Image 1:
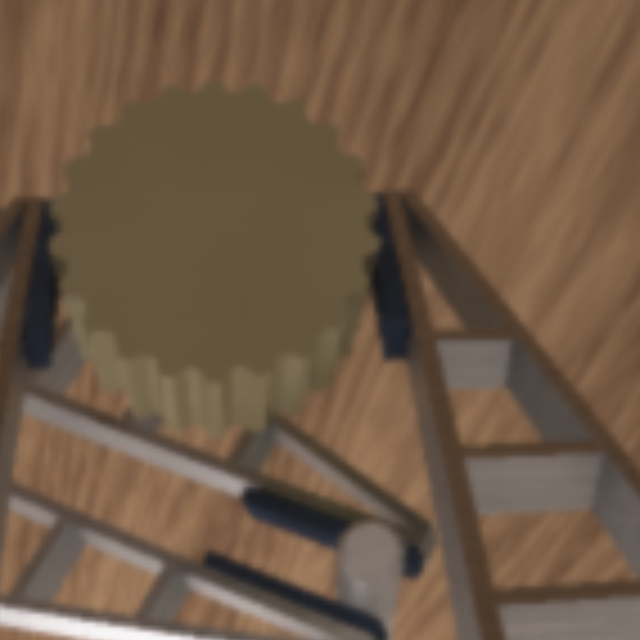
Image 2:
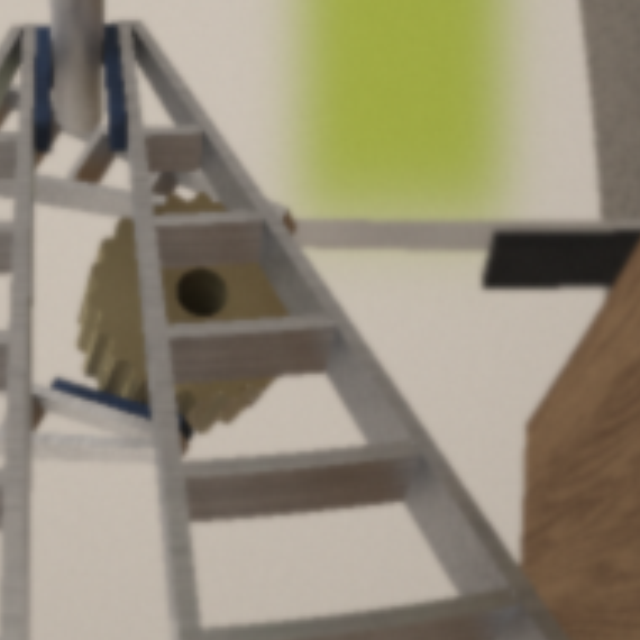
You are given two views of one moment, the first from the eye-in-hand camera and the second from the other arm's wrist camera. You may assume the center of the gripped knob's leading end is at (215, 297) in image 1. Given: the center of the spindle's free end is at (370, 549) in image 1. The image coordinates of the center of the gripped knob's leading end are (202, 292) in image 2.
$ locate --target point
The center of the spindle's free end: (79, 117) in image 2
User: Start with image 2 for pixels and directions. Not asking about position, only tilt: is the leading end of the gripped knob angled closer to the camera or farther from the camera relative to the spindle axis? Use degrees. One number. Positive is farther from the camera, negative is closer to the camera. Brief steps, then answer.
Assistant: Leading end at (202, 292)
10 mm back along its center line: (189, 315)
If it were straight, that would be at (196, 323)
The difference has a component of 6.9 px farther from the camera
At about 5.65 px/mm, that's 6.9 / 5.65 = 1.2 mm
Its rear end leans asin(1.2 / 10) = 7° that way, so its leading end points closer to the camera
Answer: -7
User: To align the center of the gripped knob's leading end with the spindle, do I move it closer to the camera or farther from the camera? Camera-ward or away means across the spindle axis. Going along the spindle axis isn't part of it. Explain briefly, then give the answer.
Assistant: Image 2: leading end at (202, 292), spindle at (79, 117)
Image 1: leading end at (215, 297), spindle at (370, 549)
Let g be the gap along the axis, d the offset away from image 2's camera, and s the offset to the right in image 2
s ≈ 20.0 mm
In image 2 it looks 26.3 mm out along the axis: 0.63 g - 0.78 d + 0.08 s = 26.3
In image 1 it looks -19.9 mm across the axis (right is positive): 0.96 d + 0.27 s = -19.9
Solving: g = 6.6 mm, d = -26.4 mm
Answer: farther
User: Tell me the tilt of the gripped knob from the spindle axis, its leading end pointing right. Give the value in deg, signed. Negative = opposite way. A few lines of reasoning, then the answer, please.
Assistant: Leading end at (202, 292)
10 mm back along its center line: (189, 315)
If it were straight, that would be at (196, 323)
The difference has a component of 7.4 px left
At about 6.44 px/mm, that's 7.4 / 6.44 = 1.1 mm
Its rear end leans asin(1.1 / 10) = 6° that way, so its leading end points right
Answer: 6
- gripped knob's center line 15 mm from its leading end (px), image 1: (214, 248)
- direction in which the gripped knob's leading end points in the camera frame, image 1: [-0.01, 0.38, 0.93]
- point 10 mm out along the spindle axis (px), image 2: (80, 155)
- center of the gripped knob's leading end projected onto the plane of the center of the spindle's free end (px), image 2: (206, 268)
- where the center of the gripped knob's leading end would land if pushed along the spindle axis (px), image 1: (220, 325)
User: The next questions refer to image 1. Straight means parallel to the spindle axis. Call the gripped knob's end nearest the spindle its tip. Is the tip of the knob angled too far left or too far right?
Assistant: Too far left
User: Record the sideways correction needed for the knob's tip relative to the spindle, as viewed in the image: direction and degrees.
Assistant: Right, 4°
